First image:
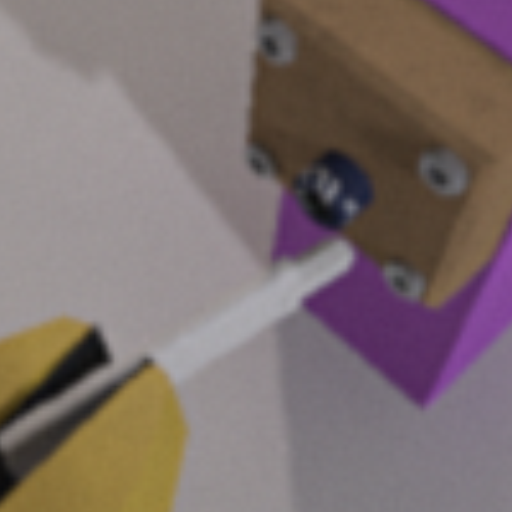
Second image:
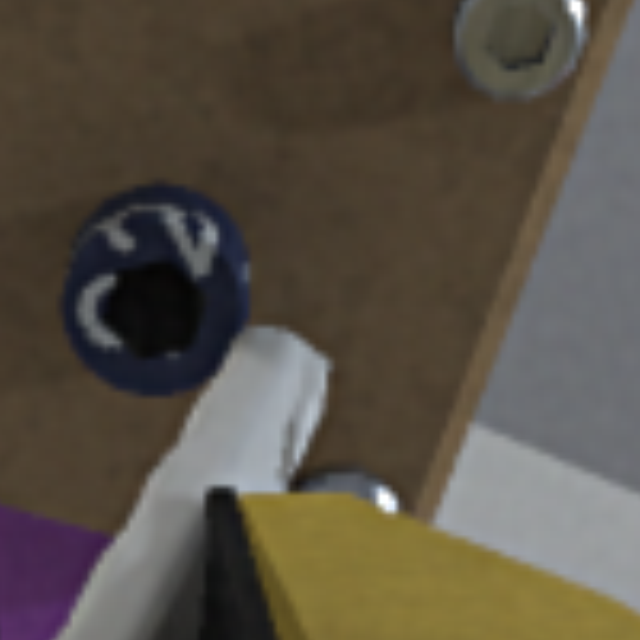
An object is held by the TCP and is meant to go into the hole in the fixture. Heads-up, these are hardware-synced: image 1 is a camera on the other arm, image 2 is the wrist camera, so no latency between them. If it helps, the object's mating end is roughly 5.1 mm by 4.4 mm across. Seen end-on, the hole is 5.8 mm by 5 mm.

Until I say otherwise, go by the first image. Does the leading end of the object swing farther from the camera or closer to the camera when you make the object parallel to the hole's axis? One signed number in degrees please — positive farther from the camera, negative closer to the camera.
+4
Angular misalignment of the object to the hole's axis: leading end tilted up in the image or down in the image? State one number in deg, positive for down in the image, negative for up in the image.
+9
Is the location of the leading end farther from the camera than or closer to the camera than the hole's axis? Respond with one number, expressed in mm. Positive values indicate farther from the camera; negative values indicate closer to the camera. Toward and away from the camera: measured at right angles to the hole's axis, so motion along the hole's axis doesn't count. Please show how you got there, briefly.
The first image: leading end at [345, 248], hole at [316, 205]
The second image: leading end at [286, 371], hole at [154, 309]
Let g be the gap along the axis, d the offset away from the first image's camera, and s the offset downward in the first image
s ≈ 7.2 mm
In the first image it looks 0.9 mm out along the axis: 0.89 g + 0.45 d - 0.01 s = 0.9
In the second image it looks 2.5 mm out along the axis: 0.3 g + 0.84 d + 0.46 s = 2.5
Solving: g = 1.9 mm, d = -1.7 mm
Final answer: -1.7
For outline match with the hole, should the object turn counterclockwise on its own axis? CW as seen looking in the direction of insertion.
no
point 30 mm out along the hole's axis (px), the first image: [162, 339]
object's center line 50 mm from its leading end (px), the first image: [38, 440]
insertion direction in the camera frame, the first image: [0.72, -0.63, 0.28]
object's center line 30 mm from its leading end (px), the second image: [177, 580]
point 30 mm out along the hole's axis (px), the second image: [131, 530]
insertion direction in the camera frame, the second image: [0.10, -0.47, 0.88]
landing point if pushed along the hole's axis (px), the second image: [286, 359]
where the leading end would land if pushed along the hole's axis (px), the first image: [354, 239]
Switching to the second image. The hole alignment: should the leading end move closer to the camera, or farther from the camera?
closer
